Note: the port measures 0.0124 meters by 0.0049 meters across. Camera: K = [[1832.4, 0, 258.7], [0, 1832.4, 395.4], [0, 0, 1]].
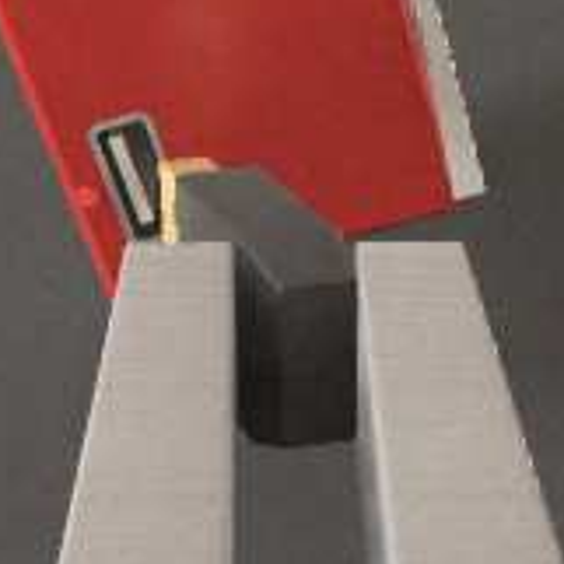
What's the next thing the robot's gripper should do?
Tilt the gripped USB connector's tail end 14 deg left and 15 deg farther from the camera, pivoting on its tip. Turn it 17 deg counterclockwise, as seen from its tail end. Shift the gripped USB connector 4.6 mm left and 3.7 mm farther from the camera. Then guide it straight in.
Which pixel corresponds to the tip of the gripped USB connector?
(187, 225)
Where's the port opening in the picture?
(139, 181)
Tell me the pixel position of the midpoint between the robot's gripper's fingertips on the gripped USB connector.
(293, 337)
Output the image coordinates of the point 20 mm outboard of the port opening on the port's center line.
(129, 286)
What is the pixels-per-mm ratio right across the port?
10.4
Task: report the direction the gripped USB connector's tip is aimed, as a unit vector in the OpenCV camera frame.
[-0.27, -0.33, 0.91]
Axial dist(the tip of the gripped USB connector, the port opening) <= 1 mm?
no
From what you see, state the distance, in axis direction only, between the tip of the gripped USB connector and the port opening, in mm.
14.7 mm
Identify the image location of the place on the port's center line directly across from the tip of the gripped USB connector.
(132, 256)
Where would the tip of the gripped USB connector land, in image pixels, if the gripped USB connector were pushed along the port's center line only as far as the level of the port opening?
(190, 151)
